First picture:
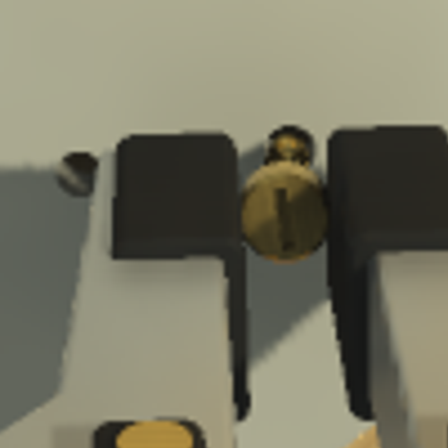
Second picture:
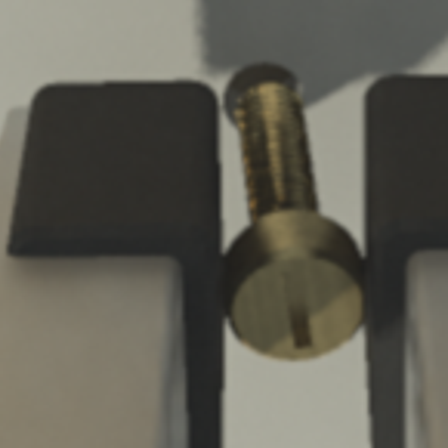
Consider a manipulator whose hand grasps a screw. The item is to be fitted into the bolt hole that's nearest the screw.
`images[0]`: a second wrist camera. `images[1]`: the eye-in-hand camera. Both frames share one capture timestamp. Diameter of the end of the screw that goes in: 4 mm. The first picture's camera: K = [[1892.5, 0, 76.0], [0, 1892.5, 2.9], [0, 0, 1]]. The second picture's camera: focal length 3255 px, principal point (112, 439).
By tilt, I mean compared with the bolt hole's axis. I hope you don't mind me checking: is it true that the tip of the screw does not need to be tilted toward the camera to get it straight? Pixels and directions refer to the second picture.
Yes

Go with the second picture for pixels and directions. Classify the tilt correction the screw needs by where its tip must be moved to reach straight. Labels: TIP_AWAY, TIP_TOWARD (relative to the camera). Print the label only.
TIP_AWAY

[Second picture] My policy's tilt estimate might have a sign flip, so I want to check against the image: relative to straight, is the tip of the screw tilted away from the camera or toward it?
The tip is tilted toward the camera.
